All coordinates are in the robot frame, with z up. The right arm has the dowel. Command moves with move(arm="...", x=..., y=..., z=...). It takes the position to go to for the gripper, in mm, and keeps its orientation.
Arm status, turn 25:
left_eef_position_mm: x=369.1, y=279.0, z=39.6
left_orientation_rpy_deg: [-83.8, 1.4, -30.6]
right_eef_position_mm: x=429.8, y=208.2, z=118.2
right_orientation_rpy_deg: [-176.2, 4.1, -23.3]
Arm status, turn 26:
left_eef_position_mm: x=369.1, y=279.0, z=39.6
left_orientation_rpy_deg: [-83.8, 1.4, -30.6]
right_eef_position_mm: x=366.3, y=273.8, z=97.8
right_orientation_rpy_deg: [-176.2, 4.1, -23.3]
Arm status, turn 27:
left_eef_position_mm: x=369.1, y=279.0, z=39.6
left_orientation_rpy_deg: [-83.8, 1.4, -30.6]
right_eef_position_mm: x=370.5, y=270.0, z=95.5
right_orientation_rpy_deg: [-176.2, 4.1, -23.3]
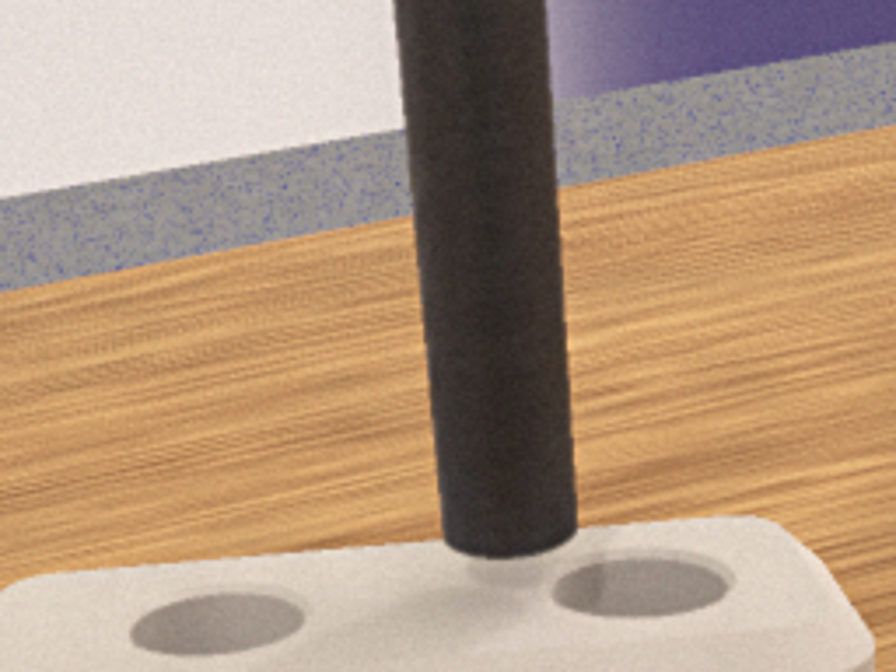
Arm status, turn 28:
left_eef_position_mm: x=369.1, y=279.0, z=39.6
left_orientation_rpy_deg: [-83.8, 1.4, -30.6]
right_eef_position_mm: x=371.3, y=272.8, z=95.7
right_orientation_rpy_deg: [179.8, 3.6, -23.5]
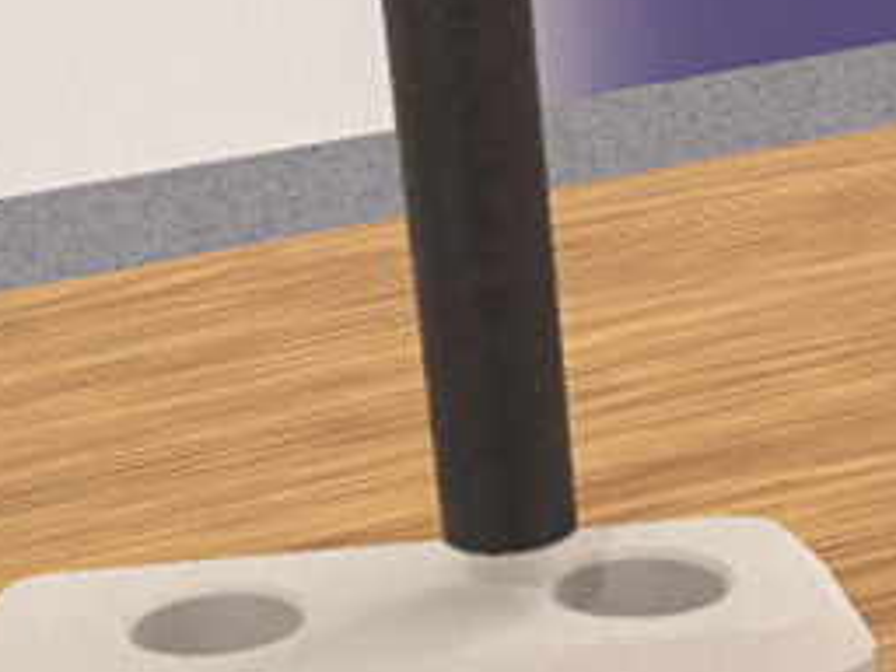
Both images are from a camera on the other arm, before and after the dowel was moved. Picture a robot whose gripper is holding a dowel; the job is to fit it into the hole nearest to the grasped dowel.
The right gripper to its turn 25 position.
move(arm="right", x=429.8, y=208.2, z=118.2)
